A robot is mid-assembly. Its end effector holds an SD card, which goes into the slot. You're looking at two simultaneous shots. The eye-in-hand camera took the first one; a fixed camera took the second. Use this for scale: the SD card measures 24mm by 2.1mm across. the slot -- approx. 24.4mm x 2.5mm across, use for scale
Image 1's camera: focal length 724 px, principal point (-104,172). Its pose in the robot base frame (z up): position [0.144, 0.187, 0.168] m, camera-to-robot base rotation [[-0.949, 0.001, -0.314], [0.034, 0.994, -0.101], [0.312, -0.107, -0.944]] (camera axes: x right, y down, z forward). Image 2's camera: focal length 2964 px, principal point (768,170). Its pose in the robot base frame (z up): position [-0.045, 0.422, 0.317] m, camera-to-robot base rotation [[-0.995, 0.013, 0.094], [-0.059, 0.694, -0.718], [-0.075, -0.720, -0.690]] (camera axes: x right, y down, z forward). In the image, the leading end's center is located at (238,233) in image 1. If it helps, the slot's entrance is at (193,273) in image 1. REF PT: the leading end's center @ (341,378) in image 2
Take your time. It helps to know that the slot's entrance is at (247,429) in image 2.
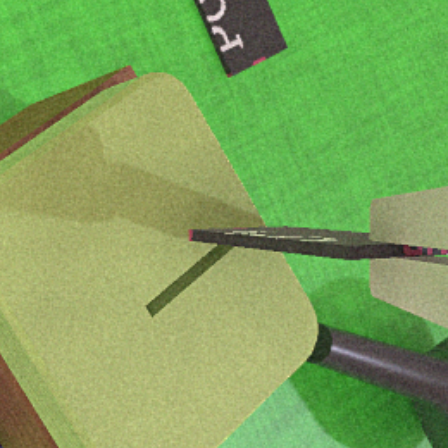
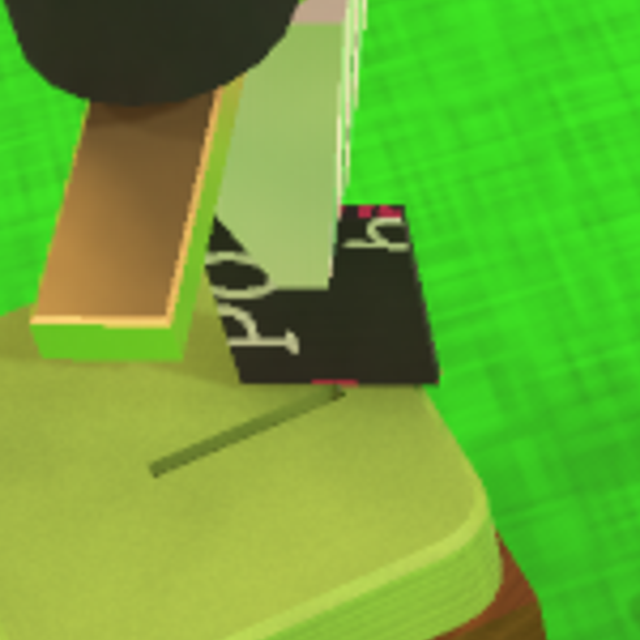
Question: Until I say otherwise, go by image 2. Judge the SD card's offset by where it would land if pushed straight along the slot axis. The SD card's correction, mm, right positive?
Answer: -12.2 mm
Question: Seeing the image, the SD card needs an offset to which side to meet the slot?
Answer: The left
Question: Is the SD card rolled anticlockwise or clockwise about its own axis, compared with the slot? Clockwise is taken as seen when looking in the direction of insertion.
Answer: Clockwise
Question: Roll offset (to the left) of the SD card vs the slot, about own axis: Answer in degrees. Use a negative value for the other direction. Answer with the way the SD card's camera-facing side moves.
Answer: 31
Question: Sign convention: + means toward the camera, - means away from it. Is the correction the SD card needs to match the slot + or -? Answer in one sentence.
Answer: The correction is +.
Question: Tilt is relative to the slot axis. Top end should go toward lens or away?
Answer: away
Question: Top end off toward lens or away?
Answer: toward
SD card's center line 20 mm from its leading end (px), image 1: (334,242)
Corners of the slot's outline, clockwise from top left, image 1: (145,306), (232,232), (238,243), (152,317)
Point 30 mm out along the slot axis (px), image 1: (336,278)
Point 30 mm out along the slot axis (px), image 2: (194,252)
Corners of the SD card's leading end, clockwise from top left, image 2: (243,370), (441,373), (439,387), (241,384)
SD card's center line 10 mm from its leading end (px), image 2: (327,328)
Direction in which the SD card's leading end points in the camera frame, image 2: [0.05, 0.64, 0.77]
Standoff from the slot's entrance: 0.9 mm
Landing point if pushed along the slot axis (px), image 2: (342,384)
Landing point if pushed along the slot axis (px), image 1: (234,233)
